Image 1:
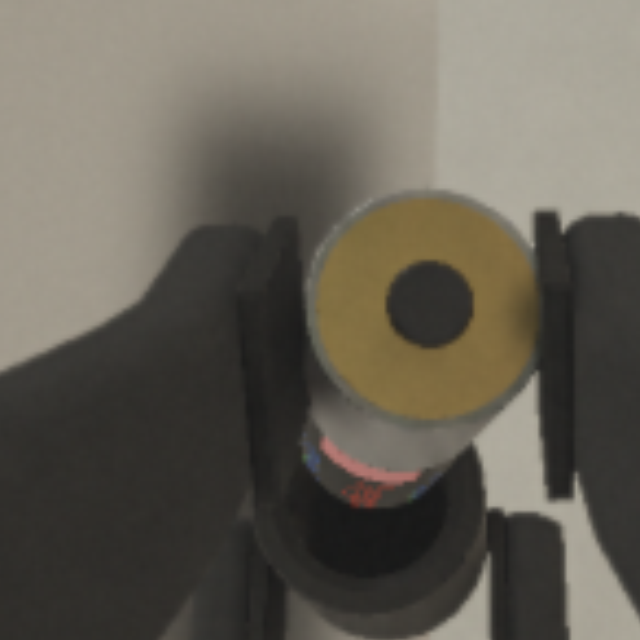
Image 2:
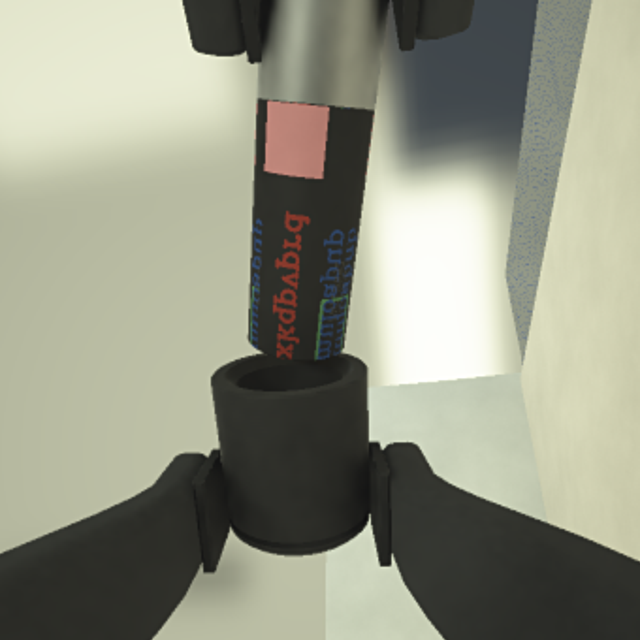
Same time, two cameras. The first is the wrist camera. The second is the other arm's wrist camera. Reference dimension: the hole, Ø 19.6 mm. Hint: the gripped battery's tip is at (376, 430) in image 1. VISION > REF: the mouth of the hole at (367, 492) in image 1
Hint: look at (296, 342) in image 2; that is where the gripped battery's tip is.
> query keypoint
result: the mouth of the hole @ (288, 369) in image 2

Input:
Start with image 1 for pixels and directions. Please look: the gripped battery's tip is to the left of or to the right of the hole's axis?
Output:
Right
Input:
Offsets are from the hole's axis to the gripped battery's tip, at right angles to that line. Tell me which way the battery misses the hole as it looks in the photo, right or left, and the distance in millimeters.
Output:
Right, 1.2 millimeters
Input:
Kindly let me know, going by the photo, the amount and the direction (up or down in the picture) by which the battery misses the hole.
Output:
Up, 6.7 mm
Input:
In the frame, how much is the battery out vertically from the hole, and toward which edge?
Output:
6.7 mm, toward the top edge
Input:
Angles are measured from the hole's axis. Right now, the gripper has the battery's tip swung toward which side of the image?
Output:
Left
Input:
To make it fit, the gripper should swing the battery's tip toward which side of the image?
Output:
Right
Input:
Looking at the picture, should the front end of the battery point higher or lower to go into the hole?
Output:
lower
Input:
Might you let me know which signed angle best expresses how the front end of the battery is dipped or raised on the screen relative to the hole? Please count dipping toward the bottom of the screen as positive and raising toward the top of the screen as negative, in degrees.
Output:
-6°
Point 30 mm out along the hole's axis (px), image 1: (338, 429)
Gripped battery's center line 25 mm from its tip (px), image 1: (390, 396)
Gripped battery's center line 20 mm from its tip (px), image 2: (305, 231)
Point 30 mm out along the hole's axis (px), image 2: (274, 188)
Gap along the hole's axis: 3.2 mm
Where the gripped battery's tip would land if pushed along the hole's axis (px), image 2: (297, 359)
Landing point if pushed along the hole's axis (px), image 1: (378, 437)
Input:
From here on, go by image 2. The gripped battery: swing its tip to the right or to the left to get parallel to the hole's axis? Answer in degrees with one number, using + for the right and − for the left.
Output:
8
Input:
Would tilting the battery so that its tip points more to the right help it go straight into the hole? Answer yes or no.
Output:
yes
